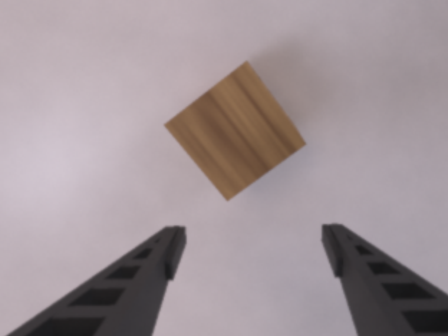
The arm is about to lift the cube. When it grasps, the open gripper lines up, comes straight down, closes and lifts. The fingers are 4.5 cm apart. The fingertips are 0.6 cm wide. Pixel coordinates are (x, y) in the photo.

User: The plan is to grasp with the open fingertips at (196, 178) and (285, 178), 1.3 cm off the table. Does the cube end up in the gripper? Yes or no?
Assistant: No
